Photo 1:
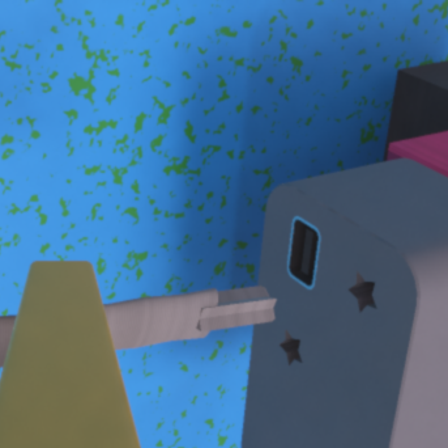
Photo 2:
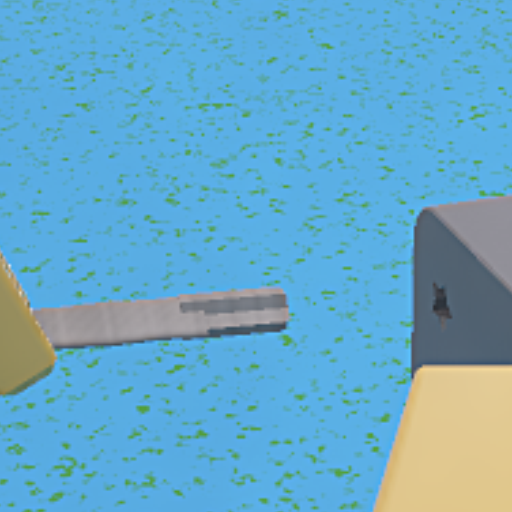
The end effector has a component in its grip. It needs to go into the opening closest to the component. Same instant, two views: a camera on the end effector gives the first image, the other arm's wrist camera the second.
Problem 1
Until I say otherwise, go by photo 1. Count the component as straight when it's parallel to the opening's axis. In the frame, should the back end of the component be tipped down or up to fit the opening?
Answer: down

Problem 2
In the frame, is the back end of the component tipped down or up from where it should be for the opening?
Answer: up

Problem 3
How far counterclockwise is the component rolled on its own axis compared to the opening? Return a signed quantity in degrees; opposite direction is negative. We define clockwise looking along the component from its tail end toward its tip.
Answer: -8

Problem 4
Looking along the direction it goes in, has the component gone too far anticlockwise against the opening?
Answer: No

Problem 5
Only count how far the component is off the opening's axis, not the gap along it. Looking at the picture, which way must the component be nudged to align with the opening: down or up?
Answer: Down

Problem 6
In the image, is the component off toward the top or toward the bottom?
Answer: Top

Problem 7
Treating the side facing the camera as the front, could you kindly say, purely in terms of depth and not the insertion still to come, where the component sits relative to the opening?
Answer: In front of it

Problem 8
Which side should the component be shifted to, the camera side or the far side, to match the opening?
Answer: The far side, 3 mm.

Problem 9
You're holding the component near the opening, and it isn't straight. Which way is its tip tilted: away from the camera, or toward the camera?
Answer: away

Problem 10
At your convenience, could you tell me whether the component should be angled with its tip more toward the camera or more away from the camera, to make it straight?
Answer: Toward
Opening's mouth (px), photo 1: (363, 292)
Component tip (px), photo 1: (267, 304)
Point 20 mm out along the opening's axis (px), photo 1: (268, 318)
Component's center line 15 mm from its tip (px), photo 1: (190, 315)
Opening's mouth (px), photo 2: (441, 305)
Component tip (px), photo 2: (286, 308)
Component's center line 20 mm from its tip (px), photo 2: (140, 321)
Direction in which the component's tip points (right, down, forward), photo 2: [0.96, -0.13, 0.25]
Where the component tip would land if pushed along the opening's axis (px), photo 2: (431, 285)
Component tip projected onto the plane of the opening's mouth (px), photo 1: (371, 277)
